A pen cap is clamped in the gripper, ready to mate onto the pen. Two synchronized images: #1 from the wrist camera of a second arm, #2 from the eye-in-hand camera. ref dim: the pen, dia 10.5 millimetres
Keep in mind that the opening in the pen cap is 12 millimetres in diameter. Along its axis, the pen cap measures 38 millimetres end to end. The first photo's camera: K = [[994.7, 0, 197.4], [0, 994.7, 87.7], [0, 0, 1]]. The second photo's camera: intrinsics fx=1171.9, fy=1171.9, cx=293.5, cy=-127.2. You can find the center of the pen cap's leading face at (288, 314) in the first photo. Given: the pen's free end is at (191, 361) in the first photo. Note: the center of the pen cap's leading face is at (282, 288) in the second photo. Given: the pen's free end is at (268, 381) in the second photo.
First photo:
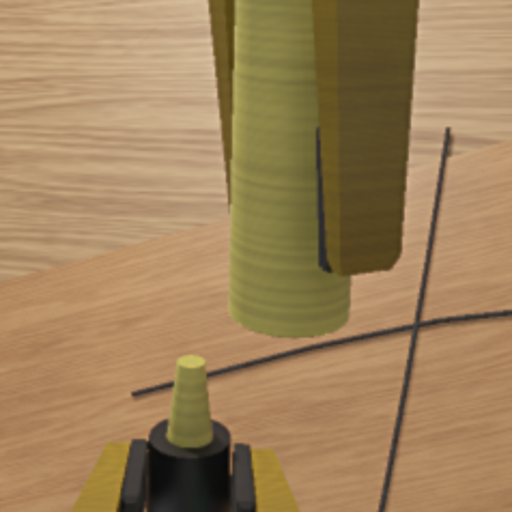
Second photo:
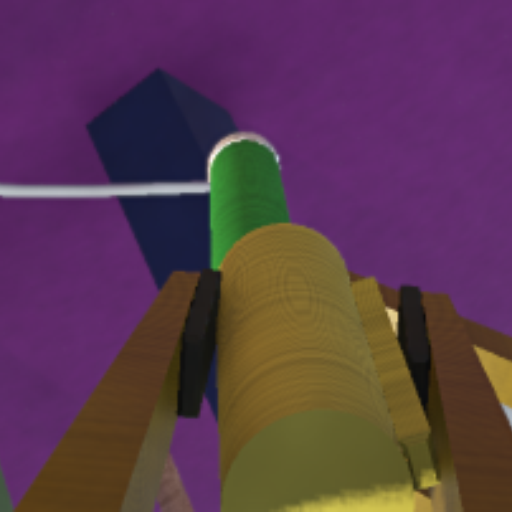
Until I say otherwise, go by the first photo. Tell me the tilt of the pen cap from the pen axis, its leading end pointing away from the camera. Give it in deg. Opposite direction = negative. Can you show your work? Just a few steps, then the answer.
Leading end at (288, 314)
30 mm back along its center line: (297, 60)
If it were straight, that would be at (297, 60)
The difference has a component of 0.0 px farther from the camera
At about 1.33 px/mm, that's 0.0 / 1.33 = 0.0 mm
Its tail end leans asin(0.0 / 30) = 0° that way
So: 0

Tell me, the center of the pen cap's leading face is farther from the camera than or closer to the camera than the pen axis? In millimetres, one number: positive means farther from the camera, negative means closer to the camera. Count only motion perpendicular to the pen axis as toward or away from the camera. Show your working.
The first photo: leading end at (288, 314), pen at (191, 361)
The second photo: leading end at (282, 288), pen at (268, 381)
Let g be the gap along the axis, d the offset away from the first photo's camera, and s the offset to the right in the first photo
s ≈ 11.1 mm
In the first photo it looks 5.5 mm out along the axis: 0.91 g + 0.42 d - 0.02 s = 5.5
In the second photo it looks 2.5 mm across the axis (right is positive): -0.81 d + 0.59 s = 2.5
Solving: g = 4.0 mm, d = 5.0 mm
So: 5.0

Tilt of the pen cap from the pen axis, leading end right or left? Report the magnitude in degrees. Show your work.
Leading end at (288, 314)
30 mm back along its center line: (297, 60)
If it were straight, that would be at (297, 60)
The difference has a component of 0.0 px left
At about 8.96 px/mm, that's 0.0 / 8.96 = 0.0 mm
Its tail end leans asin(0.0 / 30) = 0° that way
So: 0 deg
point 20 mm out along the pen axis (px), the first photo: (194, 190)
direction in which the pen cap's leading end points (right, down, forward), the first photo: [-0.02, 0.99, 0.17]
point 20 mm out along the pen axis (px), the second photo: (281, 488)
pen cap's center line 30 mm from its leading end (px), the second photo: (308, 443)
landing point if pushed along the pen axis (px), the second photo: (279, 273)
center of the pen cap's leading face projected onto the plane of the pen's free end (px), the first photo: (287, 346)
